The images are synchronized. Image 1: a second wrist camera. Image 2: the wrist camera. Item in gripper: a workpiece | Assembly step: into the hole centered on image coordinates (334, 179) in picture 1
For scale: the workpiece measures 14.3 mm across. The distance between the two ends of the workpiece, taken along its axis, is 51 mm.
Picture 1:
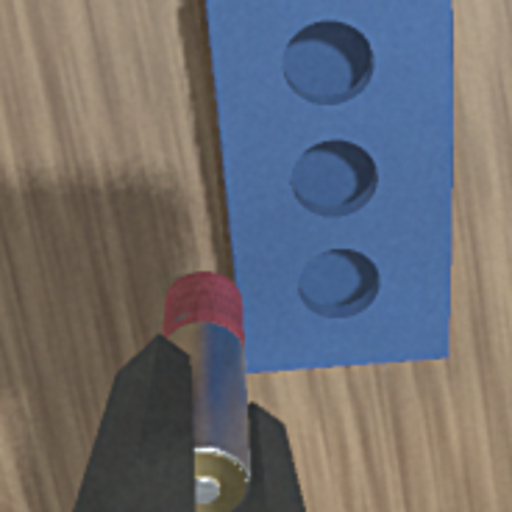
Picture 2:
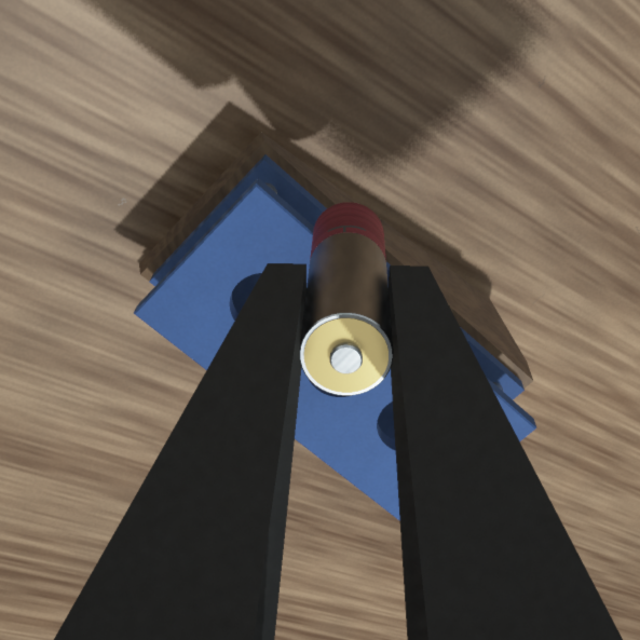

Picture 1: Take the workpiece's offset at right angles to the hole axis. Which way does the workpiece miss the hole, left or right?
left
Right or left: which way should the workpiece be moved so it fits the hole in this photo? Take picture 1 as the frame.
right
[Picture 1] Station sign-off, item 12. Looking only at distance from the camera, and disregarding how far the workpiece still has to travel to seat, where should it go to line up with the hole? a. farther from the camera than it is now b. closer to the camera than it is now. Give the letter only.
b
